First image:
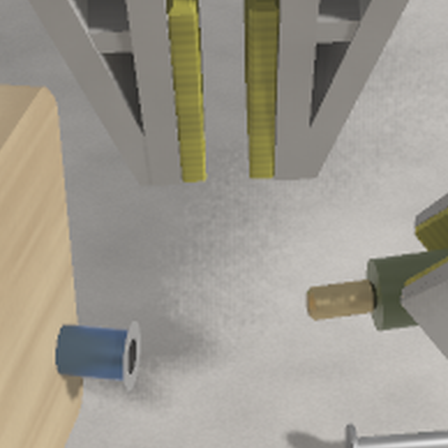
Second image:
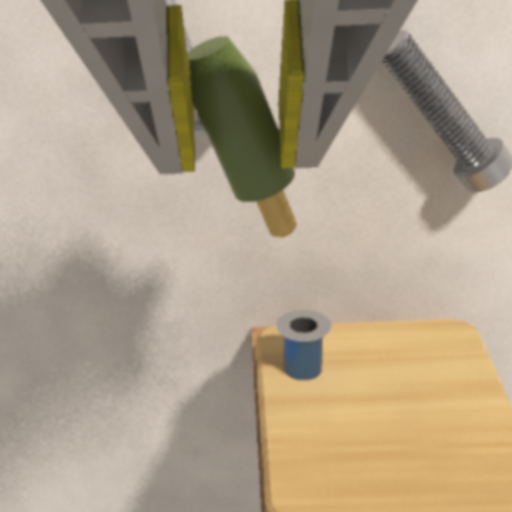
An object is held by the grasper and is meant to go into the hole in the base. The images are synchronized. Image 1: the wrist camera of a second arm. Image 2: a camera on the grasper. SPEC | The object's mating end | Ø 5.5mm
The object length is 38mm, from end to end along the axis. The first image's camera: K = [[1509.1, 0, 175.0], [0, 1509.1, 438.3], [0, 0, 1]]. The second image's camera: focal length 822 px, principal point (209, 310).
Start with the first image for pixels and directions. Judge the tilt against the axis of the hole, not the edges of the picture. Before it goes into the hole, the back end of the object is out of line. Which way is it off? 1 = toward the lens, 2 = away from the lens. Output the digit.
2
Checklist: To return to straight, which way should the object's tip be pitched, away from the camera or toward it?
The tip should be pitched 15° away from the camera.
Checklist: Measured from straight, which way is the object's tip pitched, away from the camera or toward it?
The tip is pitched 15° toward the camera.
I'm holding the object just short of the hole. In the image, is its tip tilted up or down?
Down
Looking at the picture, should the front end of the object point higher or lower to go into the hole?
higher
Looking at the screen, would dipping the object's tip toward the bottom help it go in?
No
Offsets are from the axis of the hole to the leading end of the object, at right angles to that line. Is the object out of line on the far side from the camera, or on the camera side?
On the camera side, 1.8 mm.
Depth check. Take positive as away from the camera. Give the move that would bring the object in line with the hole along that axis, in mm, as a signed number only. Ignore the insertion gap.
+1.8
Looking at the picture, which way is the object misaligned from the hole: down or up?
Up
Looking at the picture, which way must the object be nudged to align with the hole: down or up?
Down
